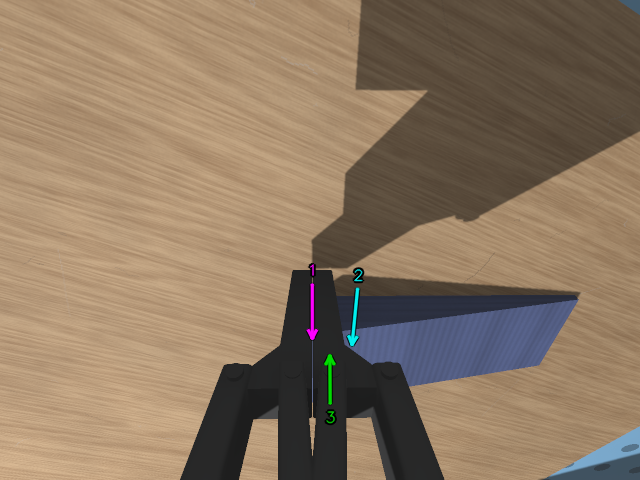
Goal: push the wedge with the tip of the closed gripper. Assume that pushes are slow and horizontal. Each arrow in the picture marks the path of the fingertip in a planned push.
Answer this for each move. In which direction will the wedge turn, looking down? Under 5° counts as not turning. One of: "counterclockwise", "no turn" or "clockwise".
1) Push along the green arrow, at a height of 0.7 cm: clockwise
